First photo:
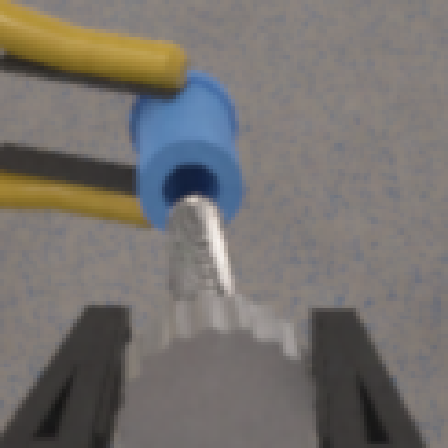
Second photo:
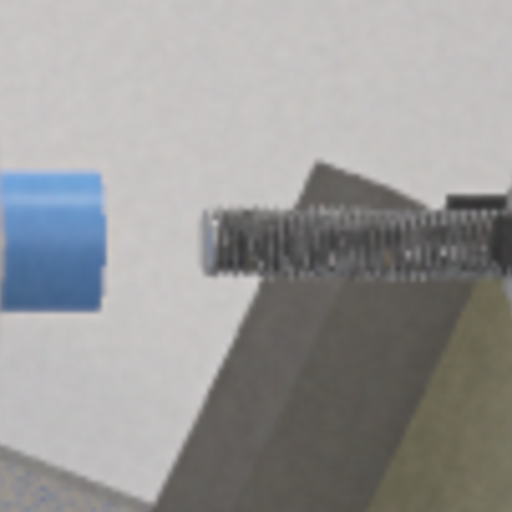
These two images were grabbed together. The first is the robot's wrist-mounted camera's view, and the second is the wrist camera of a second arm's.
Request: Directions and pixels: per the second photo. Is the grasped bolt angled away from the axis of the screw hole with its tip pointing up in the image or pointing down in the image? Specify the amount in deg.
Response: 0°
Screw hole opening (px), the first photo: (191, 189)
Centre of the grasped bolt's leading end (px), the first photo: (195, 223)
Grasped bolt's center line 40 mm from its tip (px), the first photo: (215, 387)
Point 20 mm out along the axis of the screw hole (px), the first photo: (198, 248)
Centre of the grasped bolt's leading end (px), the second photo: (205, 241)
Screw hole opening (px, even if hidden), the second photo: (97, 241)
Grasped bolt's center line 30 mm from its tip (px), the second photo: (461, 244)
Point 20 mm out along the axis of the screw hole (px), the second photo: (276, 241)
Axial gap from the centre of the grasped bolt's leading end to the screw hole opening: 12 mm
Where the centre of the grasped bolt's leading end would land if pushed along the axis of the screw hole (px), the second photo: (97, 241)
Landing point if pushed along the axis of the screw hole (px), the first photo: (191, 190)
